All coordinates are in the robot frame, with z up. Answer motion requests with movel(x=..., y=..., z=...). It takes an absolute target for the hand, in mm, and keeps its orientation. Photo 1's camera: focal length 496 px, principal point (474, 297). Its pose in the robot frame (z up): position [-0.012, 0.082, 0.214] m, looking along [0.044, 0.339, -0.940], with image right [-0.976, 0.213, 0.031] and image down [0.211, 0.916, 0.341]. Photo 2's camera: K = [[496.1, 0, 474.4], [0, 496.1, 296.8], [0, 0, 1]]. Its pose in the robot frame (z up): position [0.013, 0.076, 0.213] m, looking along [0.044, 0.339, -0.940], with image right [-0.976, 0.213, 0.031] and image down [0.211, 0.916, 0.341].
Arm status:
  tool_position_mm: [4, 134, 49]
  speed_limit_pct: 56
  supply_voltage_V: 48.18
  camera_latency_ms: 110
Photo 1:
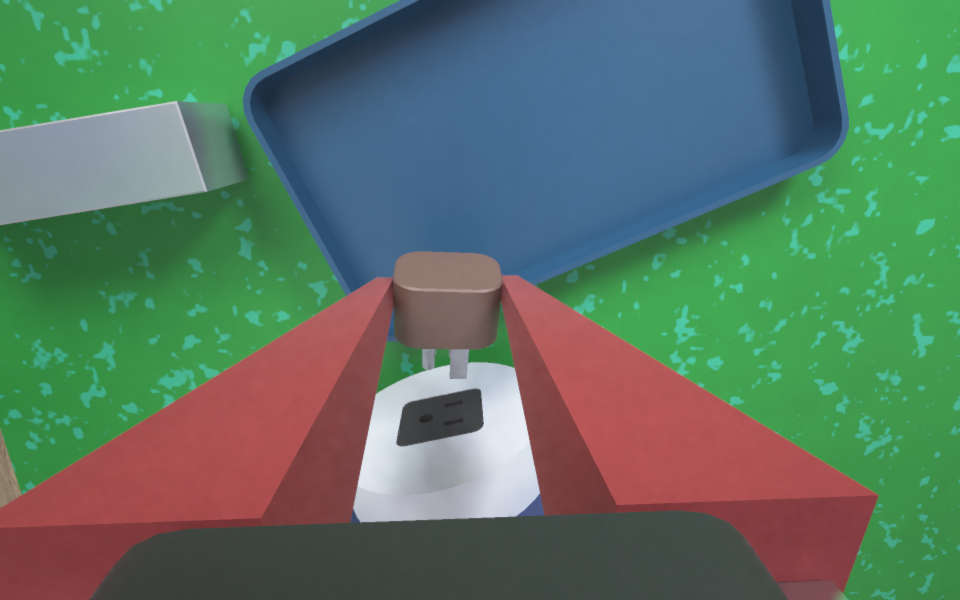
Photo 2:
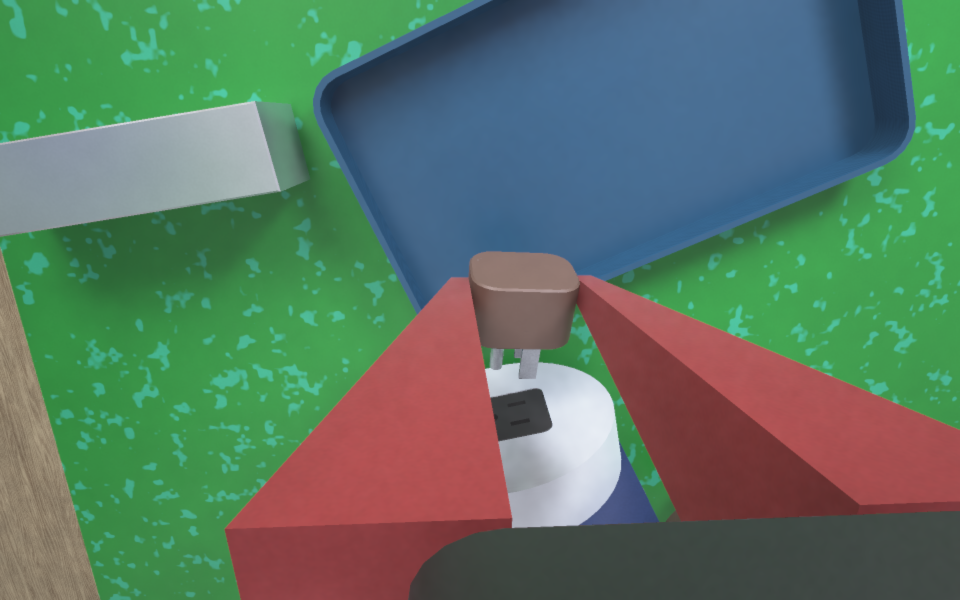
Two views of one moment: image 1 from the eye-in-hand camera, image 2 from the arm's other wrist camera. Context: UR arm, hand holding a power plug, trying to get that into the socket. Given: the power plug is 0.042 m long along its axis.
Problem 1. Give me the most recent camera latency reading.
110 ms
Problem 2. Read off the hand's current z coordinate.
49
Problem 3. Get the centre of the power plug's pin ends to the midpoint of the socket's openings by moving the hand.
movel(x=10, y=154, z=49)
